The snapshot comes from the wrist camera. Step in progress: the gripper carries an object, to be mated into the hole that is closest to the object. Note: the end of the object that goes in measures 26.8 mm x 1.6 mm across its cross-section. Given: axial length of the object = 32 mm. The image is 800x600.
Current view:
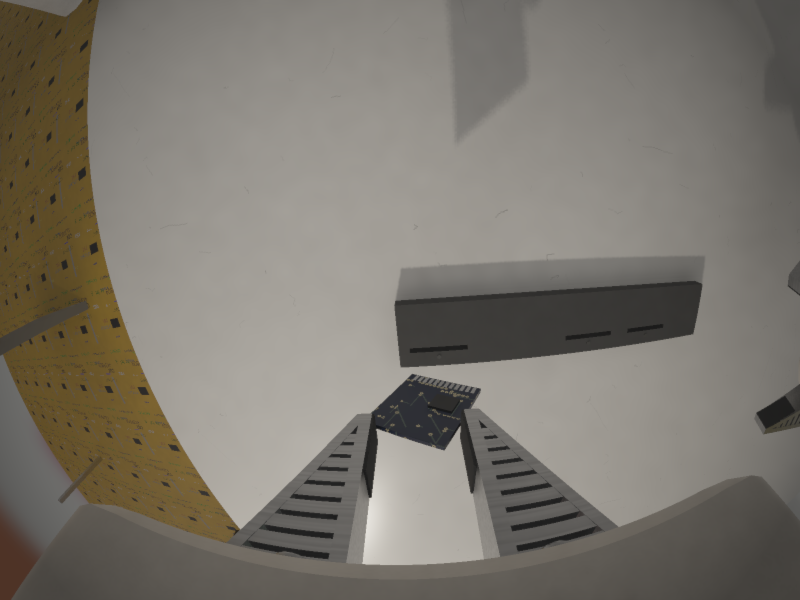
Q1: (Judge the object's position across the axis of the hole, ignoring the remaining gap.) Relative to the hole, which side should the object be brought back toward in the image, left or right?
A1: Left
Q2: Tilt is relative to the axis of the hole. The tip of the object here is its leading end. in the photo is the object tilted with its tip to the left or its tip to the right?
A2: right
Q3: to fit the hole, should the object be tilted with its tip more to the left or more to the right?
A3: left
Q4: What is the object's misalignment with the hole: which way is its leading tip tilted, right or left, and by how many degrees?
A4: Right, 27 degrees
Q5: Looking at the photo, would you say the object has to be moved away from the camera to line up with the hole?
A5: Yes
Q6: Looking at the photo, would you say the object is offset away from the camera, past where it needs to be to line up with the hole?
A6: No
